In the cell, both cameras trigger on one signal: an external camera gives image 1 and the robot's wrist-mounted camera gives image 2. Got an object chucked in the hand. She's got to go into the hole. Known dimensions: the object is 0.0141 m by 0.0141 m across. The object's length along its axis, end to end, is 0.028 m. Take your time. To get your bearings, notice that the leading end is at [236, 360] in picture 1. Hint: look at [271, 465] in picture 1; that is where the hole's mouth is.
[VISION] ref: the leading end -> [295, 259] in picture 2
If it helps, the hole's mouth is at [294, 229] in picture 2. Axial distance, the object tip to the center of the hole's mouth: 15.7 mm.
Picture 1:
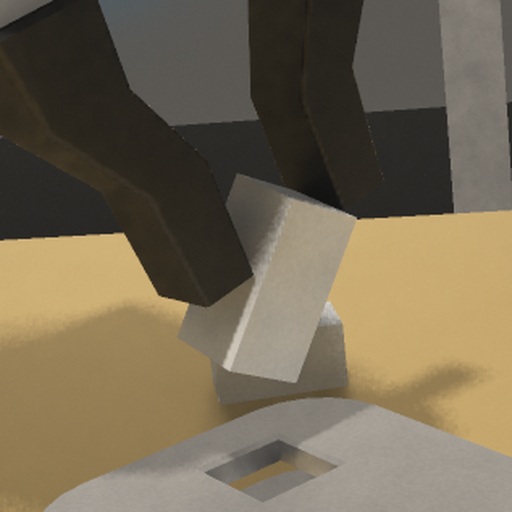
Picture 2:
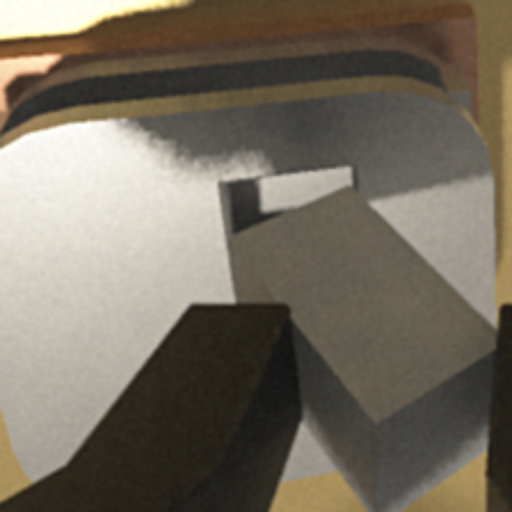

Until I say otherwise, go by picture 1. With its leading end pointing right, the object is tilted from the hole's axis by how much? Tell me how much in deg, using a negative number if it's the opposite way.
-26.2
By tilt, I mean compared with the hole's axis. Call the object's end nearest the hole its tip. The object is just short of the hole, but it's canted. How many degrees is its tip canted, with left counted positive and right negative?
+26.2°
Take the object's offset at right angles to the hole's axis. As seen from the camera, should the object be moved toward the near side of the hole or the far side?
near
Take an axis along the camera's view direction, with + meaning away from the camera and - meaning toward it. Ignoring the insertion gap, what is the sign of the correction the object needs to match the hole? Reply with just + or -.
-
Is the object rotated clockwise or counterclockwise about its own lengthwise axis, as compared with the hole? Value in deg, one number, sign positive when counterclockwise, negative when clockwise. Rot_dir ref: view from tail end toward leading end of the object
0.0
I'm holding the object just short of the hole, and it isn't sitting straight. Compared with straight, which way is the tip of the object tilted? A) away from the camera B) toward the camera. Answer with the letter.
B
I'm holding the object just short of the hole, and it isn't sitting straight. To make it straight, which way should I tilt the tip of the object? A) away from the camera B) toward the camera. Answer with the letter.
A
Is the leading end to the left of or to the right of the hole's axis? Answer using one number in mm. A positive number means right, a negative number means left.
-3.6
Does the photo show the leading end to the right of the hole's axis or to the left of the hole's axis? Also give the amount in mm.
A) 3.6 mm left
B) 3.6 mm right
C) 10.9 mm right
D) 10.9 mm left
A
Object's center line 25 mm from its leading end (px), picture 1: [291, 210]
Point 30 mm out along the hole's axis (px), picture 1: [251, 282]
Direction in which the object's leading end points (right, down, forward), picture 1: [-0.34, 0.94, 0.04]
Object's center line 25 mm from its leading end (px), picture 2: [427, 414]
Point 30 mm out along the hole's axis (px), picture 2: [300, 404]
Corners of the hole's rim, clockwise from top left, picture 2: [223, 185], [351, 169], [359, 269], [238, 288]
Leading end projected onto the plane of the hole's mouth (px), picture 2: [292, 183]
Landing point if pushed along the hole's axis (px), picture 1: [246, 452]
